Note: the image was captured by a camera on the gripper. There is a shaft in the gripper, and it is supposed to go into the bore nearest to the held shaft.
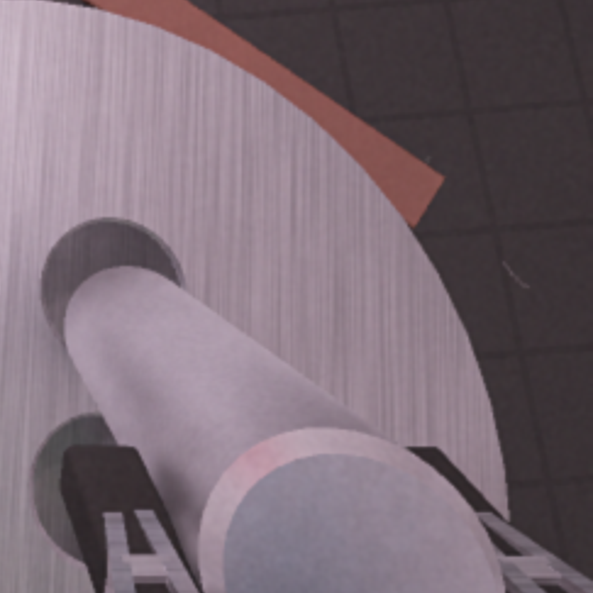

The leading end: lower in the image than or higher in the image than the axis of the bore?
Lower
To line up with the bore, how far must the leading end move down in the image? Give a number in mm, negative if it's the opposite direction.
-5.8
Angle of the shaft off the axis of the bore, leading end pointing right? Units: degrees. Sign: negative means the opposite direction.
8.9
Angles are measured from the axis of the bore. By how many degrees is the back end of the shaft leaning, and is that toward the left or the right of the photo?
8.9°, toward the left.
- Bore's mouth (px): [113, 292]
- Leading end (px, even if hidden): [130, 331]
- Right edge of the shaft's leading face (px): [190, 334]
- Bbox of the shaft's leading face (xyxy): [71, 272, 190, 391]
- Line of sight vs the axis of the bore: 24.0 degrees
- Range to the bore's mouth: 17.6 cm
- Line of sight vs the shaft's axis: 19.4 degrees
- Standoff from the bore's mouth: 7.4 mm
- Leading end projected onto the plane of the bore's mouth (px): [115, 321]
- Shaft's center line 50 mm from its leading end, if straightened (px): [288, 441]
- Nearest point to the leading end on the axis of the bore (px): [128, 301]
